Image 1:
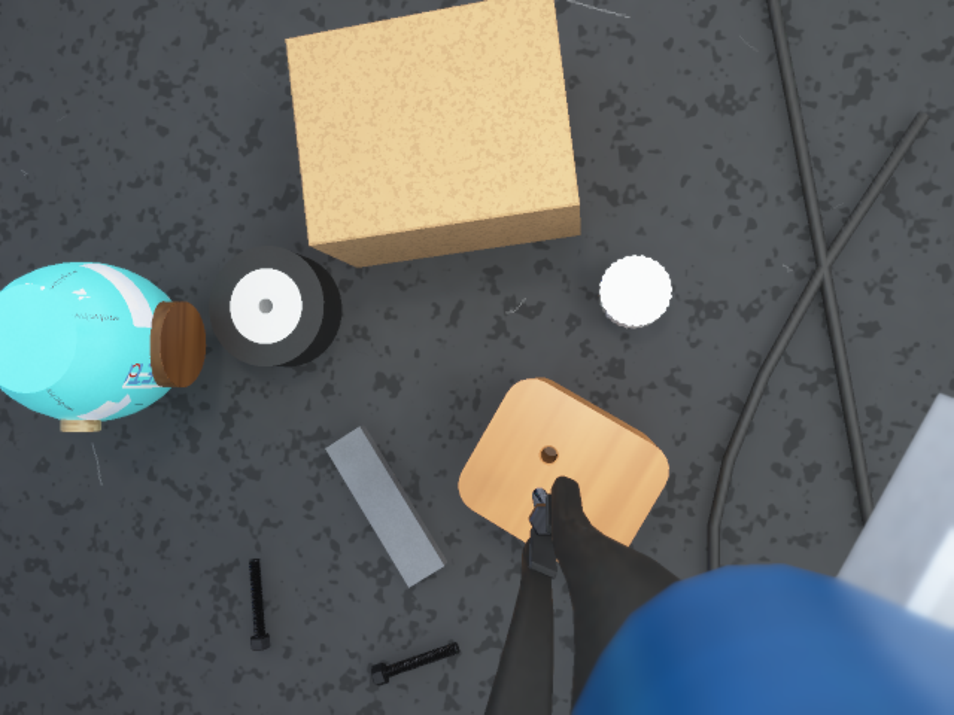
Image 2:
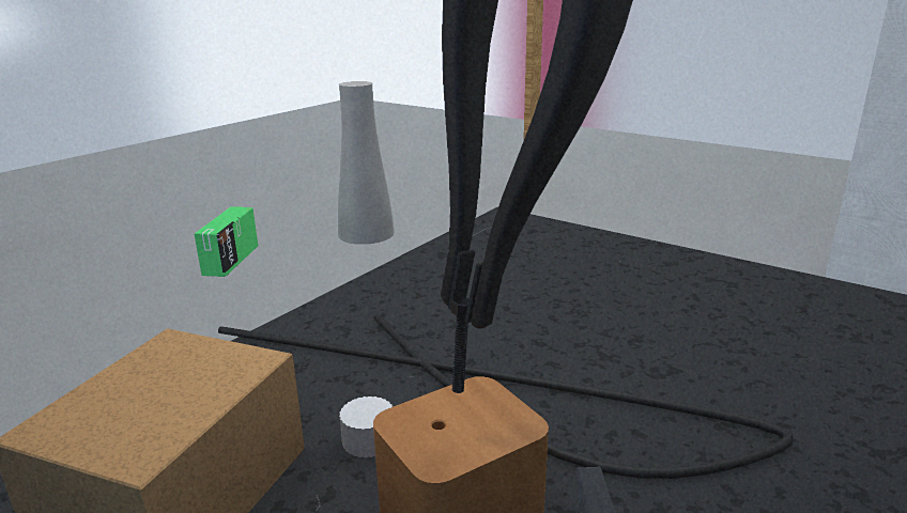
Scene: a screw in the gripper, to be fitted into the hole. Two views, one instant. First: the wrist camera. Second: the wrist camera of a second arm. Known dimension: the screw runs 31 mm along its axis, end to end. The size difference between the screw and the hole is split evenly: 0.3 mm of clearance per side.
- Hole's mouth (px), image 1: (548, 455)
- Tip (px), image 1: (539, 495)
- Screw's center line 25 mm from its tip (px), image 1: (544, 515)
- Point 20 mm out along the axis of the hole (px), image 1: (544, 464)
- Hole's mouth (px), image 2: (438, 424)
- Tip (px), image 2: (457, 390)
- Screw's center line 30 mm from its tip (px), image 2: (463, 302)
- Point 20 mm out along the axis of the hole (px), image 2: (437, 373)
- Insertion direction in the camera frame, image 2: [0.01, 0.92, 0.39]
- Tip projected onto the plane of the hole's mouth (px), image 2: (458, 434)
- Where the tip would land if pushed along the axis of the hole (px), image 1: (543, 484)

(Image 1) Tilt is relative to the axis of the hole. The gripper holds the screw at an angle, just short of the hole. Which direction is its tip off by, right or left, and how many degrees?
Left, 6 degrees

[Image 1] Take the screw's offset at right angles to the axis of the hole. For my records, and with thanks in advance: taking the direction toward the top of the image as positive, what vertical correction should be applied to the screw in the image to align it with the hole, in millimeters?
+8.3 mm

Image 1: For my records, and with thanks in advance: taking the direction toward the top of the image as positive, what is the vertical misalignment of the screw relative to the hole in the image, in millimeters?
-8.3 mm

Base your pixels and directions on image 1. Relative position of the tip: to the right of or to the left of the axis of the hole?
Left
